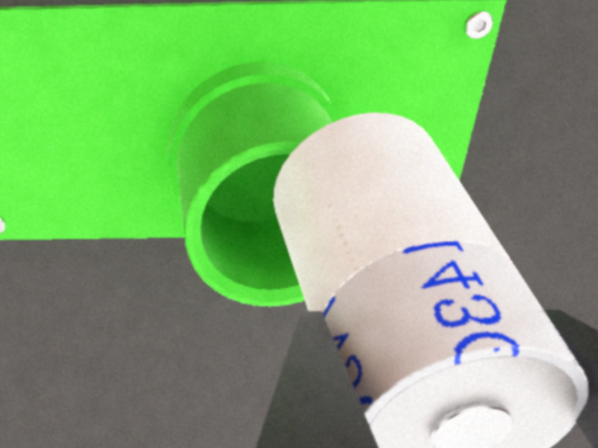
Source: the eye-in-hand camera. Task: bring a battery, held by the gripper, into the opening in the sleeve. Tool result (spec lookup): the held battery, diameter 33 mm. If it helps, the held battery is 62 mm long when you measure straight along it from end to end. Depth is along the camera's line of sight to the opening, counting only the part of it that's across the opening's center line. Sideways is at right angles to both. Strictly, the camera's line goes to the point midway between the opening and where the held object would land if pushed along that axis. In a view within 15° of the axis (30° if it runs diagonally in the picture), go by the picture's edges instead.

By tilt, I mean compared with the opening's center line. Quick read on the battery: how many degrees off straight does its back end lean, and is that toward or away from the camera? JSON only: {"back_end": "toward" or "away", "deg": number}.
{"back_end": "away", "deg": 9}

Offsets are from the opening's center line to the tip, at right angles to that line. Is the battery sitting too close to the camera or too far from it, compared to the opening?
Too close

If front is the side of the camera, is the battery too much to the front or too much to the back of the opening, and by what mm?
Too much to the front, 4.6 mm.

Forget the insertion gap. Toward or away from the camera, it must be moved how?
Away from the camera

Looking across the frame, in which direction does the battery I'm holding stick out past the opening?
To the right.
